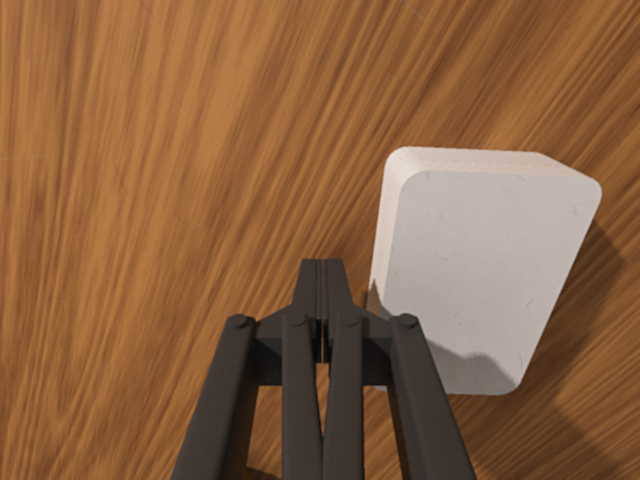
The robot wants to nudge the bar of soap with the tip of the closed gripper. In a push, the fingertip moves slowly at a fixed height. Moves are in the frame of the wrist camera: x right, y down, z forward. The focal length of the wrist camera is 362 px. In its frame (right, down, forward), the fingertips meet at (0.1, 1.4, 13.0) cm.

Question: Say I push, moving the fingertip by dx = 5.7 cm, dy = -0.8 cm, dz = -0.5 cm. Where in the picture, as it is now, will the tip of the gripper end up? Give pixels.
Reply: (485, 257)

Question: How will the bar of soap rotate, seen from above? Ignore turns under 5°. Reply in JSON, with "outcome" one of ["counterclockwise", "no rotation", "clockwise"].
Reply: {"outcome": "clockwise"}

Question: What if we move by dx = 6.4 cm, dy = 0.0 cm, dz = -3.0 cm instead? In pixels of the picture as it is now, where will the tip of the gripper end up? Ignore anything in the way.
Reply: (556, 291)
